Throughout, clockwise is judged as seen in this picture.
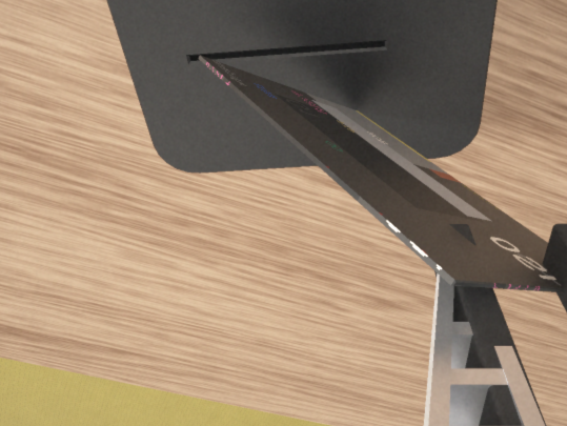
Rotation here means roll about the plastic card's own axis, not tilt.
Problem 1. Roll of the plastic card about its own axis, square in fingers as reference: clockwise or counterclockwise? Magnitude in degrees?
Clockwise, 31°
